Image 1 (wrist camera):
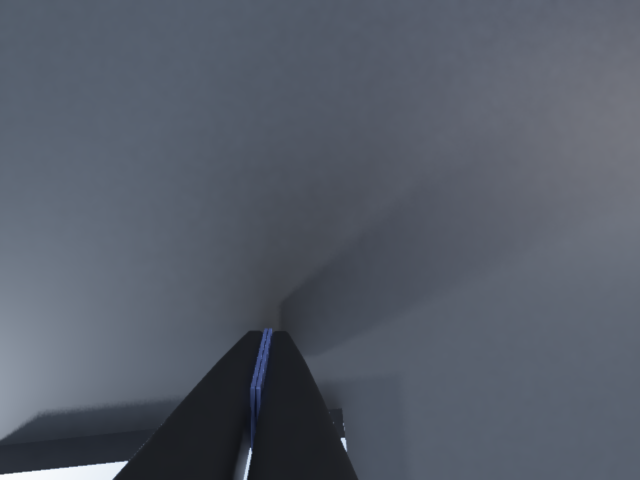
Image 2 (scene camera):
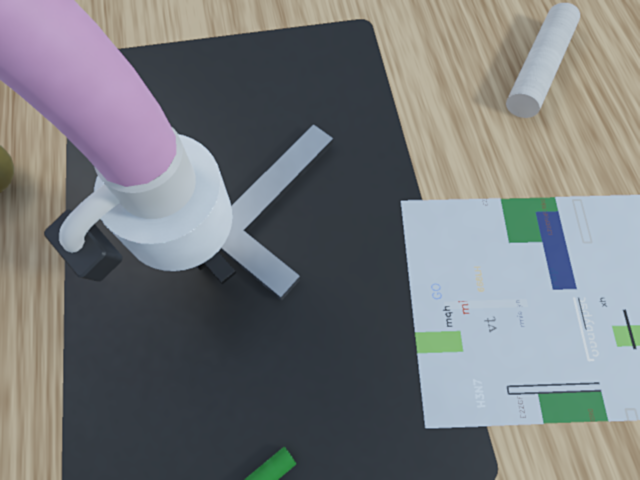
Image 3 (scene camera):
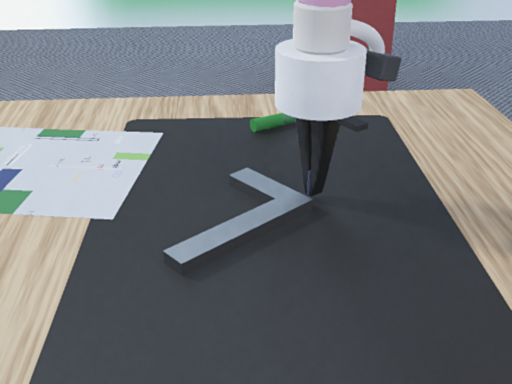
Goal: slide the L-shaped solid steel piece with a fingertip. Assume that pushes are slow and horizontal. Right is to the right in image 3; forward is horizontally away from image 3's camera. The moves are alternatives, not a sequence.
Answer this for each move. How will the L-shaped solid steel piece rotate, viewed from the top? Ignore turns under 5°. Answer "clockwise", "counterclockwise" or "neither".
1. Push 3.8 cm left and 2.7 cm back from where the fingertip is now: neither
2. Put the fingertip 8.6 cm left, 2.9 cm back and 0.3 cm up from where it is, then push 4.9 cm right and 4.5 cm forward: clockwise
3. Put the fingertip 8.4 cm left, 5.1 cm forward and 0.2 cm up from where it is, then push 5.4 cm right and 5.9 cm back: clockwise
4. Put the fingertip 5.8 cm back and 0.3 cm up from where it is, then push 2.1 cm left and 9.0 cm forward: counterclockwise
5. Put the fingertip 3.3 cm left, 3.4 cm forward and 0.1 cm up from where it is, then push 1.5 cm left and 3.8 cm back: neither
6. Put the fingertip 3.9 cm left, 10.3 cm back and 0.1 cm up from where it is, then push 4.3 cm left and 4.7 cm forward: clockwise
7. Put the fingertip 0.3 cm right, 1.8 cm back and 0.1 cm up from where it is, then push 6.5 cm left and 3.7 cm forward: counterclockwise
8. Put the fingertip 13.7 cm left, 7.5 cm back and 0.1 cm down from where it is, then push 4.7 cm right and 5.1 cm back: counterclockwise
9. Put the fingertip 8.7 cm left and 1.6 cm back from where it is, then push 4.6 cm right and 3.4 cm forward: clockwise
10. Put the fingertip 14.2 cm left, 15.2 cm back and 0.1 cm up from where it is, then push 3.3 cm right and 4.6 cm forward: neither
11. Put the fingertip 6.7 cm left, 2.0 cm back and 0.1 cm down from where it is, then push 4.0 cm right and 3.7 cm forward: clockwise
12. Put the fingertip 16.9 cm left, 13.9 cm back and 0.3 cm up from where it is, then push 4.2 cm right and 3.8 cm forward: neither
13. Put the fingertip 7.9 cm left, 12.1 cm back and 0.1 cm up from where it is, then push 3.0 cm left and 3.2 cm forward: clockwise
